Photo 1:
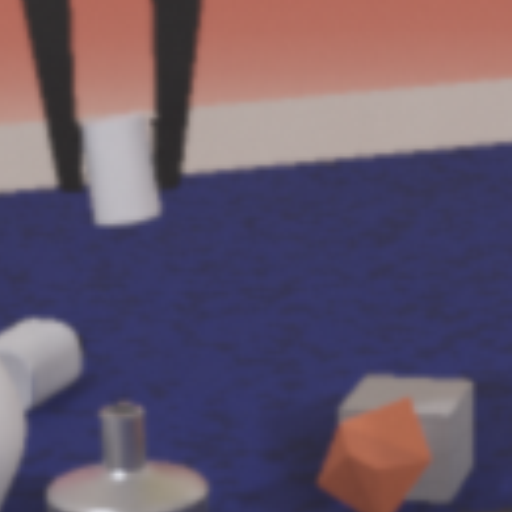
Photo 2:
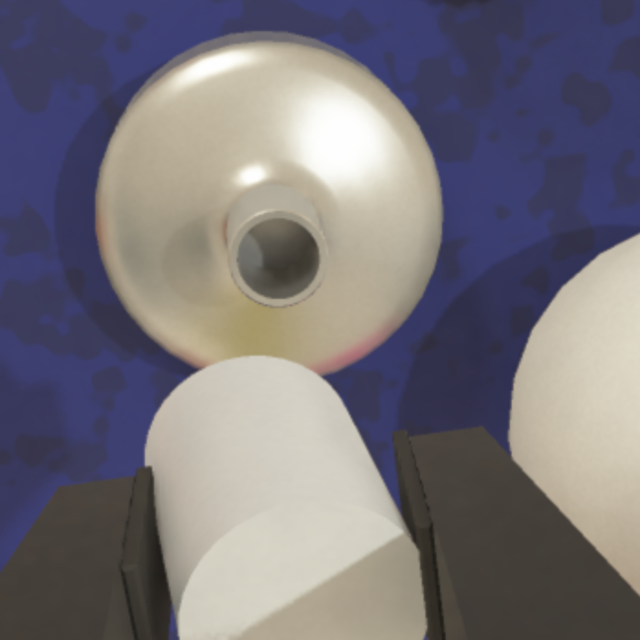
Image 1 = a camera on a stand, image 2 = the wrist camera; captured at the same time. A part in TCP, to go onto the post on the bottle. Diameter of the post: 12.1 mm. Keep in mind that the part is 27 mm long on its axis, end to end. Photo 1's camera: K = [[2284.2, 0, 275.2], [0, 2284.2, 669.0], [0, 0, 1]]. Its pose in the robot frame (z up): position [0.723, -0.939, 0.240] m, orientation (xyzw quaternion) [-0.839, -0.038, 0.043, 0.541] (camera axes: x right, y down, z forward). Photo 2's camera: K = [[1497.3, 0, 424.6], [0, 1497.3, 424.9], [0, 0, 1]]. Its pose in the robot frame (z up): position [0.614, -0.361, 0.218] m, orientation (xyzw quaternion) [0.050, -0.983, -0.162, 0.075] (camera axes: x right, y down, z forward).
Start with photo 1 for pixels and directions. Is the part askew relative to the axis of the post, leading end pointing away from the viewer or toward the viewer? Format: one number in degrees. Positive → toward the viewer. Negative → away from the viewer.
6
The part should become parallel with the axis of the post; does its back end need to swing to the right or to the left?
Right
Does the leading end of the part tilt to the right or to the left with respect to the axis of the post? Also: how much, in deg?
7° right
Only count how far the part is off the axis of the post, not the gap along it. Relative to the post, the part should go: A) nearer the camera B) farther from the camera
A
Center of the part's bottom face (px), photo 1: (128, 218)
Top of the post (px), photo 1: (122, 410)
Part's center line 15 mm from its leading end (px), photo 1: (119, 164)
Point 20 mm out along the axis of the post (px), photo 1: (118, 342)
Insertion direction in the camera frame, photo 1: [0.03, 0.91, 0.41]
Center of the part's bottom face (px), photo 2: (250, 452)
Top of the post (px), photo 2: (278, 259)
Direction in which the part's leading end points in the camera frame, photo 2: [-0.25, -0.41, 0.88]
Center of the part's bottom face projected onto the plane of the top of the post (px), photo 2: (240, 298)
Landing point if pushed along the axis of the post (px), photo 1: (139, 404)
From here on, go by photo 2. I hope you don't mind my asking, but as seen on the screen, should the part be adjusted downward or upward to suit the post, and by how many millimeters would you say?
Upward, 4.8 mm
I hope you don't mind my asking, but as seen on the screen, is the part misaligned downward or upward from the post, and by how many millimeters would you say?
Downward, 4.8 mm
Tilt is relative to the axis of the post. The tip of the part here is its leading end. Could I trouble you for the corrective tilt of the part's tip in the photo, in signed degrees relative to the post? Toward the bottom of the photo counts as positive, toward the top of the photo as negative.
+5°
